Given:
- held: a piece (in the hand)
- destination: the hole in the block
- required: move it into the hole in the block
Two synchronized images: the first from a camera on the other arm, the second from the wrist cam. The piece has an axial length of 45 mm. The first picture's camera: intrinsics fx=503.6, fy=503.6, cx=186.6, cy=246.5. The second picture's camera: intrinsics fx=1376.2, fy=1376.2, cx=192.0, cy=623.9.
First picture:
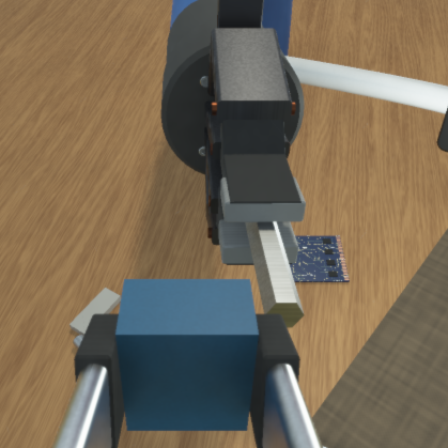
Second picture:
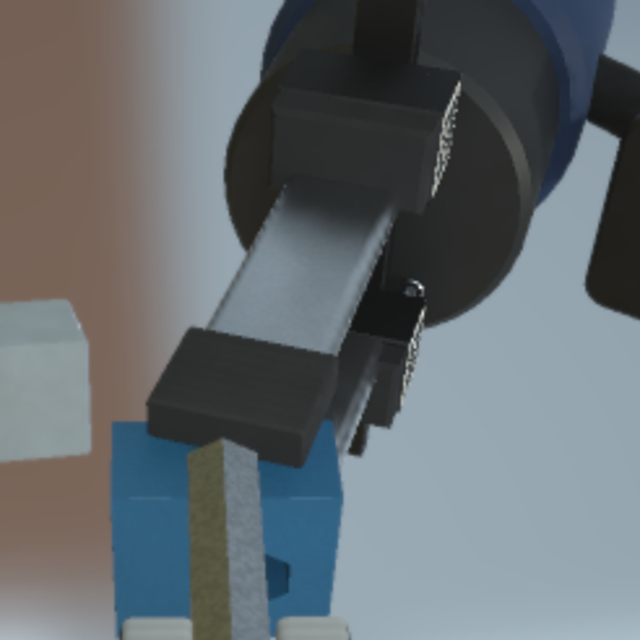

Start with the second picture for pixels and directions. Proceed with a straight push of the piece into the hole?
No. Move the piece 0.0034 m right and 0.0269 m farther from the camera. Then push it straight in.
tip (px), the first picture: (284, 315)
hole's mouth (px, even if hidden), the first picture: (180, 316)
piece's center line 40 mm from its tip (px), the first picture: (262, 228)
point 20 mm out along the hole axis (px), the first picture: (180, 264)
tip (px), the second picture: (221, 468)
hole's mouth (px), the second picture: (254, 579)
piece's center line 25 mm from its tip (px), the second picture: (228, 610)
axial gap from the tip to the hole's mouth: 0.0063 m
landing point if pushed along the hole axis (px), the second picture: (220, 437)
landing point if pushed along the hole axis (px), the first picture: (288, 333)
